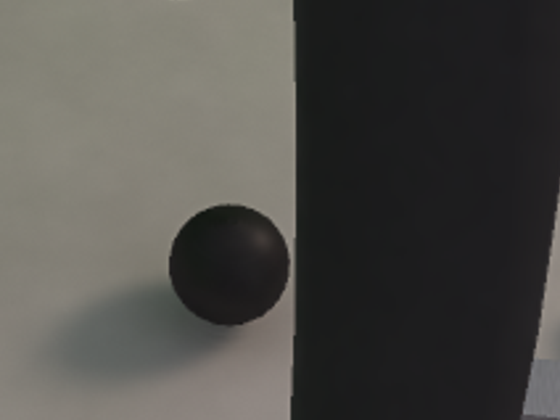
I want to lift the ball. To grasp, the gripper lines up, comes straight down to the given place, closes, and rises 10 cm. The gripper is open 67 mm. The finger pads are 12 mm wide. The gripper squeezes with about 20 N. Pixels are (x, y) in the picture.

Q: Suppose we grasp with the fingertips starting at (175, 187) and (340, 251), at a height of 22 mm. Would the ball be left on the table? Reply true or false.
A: true
